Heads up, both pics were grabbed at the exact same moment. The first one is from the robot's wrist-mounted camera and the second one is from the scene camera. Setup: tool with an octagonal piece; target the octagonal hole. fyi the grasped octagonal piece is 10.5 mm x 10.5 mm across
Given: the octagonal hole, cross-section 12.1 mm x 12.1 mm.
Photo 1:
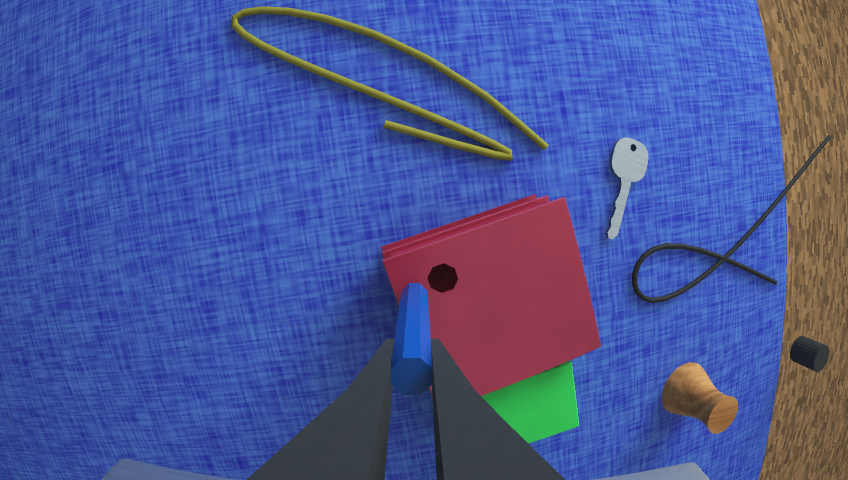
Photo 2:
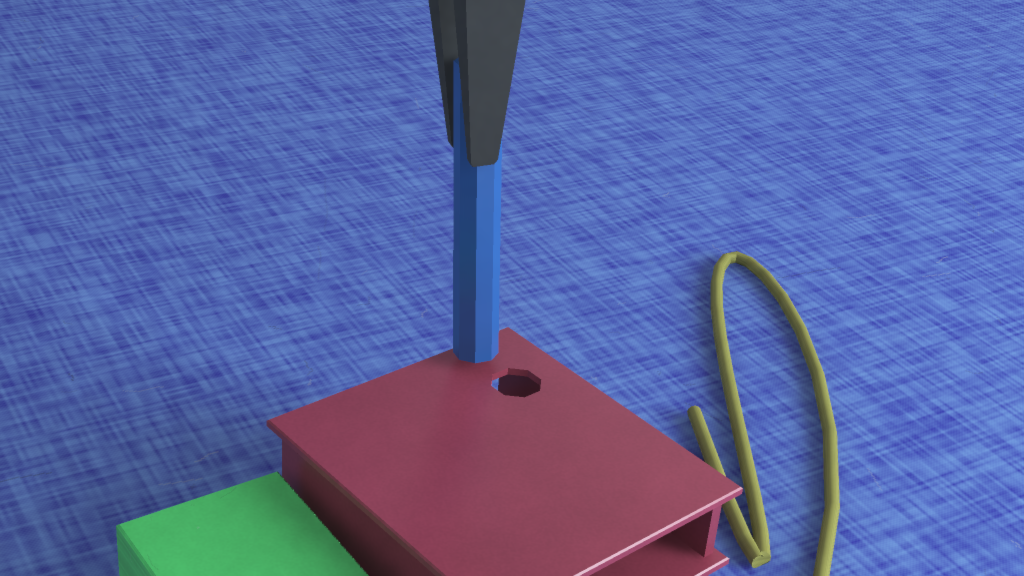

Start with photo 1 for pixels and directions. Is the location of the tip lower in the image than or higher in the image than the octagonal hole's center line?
lower
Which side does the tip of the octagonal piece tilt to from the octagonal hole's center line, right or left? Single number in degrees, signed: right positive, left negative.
5
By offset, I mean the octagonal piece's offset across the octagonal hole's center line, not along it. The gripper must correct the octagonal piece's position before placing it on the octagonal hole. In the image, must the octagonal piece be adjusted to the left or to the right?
To the right
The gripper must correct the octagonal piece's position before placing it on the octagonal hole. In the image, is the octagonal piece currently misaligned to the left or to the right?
To the left
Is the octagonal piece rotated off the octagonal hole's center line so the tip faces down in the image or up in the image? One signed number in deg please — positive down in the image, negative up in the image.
-1
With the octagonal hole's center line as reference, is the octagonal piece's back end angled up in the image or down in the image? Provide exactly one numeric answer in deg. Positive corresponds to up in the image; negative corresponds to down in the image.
-1
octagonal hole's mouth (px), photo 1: (442, 278)
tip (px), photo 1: (414, 295)
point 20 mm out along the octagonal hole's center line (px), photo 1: (450, 289)
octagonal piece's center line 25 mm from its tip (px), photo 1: (413, 314)
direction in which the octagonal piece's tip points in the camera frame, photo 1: [-0.03, -0.14, 0.99]
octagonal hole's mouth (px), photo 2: (516, 382)
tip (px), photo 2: (475, 352)
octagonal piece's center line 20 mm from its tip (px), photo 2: (476, 280)
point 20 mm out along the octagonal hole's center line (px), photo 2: (522, 313)
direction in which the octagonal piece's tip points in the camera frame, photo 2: [-0.02, 0.90, 0.44]
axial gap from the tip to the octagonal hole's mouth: 2.4 mm
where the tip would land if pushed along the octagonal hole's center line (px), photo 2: (475, 360)
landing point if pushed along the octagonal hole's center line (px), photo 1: (414, 294)
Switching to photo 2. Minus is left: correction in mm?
10.7 mm
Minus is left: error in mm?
-10.7 mm
